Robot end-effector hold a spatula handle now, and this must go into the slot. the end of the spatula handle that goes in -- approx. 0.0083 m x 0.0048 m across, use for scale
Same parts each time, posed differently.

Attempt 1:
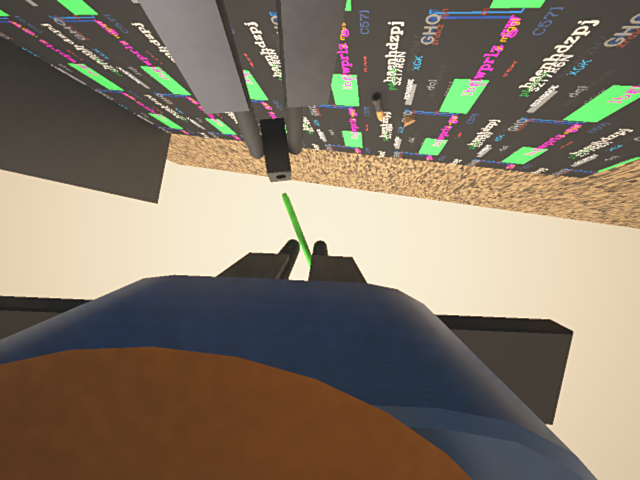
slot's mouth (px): (281, 176)
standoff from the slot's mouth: 13.1 mm

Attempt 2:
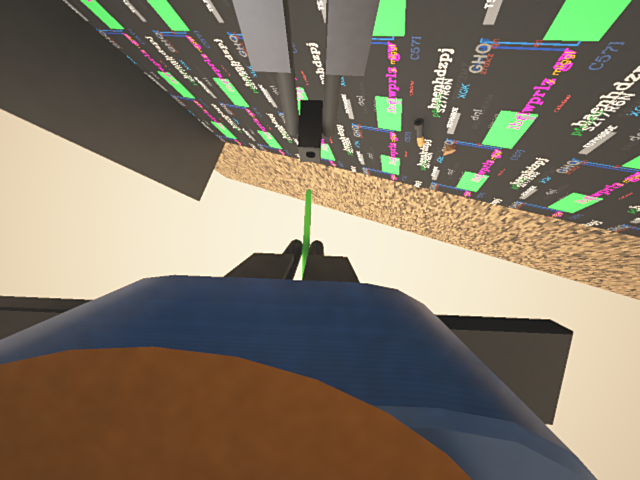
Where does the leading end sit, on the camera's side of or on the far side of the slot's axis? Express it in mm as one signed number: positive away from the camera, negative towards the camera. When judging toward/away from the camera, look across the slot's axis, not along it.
0.0
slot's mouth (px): (310, 154)
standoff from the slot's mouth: 26.5 mm

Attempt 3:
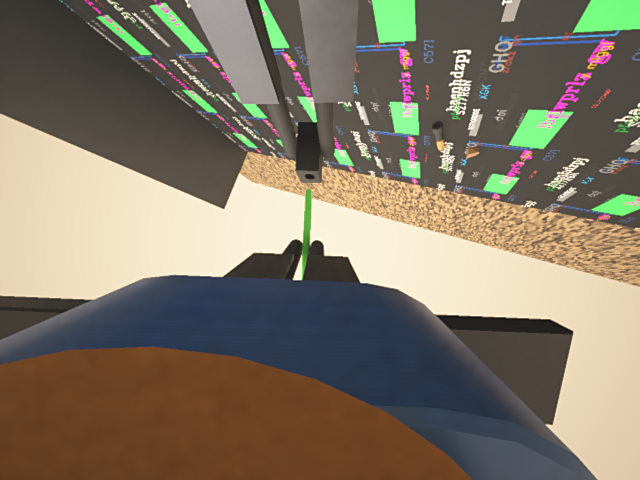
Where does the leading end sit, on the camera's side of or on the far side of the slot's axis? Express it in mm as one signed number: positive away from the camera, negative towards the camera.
-0.1
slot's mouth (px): (309, 176)
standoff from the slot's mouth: 9.8 mm
